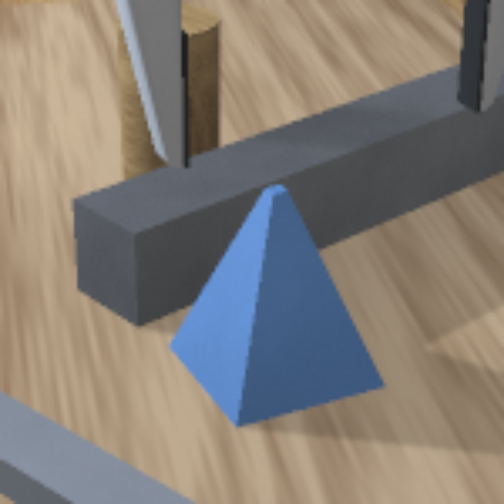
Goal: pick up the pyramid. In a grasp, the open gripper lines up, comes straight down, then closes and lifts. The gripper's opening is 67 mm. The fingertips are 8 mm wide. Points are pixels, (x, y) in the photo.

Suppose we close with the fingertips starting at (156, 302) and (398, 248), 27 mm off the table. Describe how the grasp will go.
It's held firmly, and lifts cleanly.
